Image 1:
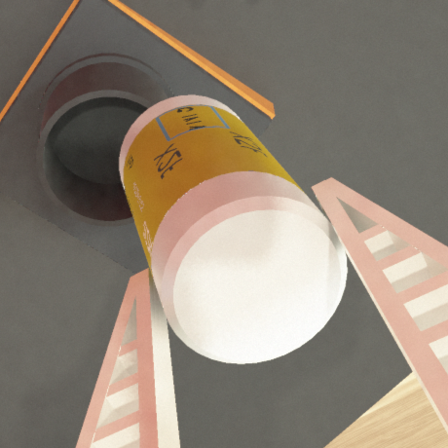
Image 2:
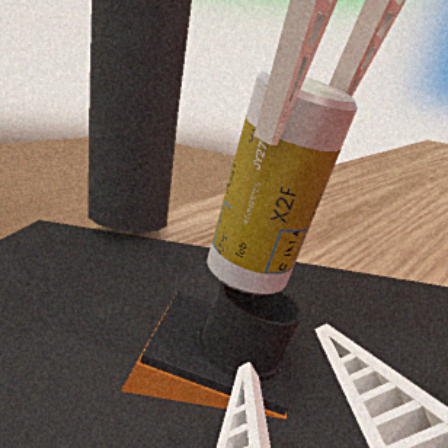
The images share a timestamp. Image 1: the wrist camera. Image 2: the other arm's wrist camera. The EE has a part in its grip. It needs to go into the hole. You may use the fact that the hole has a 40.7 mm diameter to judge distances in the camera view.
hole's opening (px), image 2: (261, 299)
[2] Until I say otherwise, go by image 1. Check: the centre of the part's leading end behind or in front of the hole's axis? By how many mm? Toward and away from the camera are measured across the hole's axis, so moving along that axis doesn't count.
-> 4.9 mm in front
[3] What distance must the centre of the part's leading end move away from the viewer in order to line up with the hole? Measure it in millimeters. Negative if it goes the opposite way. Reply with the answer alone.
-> 4.9
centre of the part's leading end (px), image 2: (246, 273)
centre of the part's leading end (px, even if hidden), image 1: (184, 158)
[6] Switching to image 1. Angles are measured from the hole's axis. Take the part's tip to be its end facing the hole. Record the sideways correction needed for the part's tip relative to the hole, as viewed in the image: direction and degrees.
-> Right, 5.8°
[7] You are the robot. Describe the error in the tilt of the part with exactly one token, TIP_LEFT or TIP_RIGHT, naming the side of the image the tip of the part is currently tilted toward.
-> TIP_LEFT
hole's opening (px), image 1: (109, 161)
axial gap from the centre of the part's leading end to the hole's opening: 17.7 mm
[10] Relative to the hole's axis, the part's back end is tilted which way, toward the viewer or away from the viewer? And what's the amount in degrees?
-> 1.8 deg toward
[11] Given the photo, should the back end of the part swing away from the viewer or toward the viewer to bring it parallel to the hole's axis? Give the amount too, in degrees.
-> 1.8 deg away
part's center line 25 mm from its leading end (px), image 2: (263, 222)
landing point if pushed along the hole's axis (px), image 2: (233, 306)
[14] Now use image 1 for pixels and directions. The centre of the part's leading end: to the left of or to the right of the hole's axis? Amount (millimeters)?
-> 21.9 mm right
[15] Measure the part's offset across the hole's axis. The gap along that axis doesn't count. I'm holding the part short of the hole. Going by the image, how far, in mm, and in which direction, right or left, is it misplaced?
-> 21.9 mm, right
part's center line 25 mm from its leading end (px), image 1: (202, 191)
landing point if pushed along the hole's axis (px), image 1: (179, 137)
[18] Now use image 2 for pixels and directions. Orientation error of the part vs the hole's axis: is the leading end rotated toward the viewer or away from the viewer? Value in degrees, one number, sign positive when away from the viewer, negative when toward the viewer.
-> 5.4
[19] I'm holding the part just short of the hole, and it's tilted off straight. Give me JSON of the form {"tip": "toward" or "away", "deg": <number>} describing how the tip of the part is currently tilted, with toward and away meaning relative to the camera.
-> {"tip": "away", "deg": 5.4}
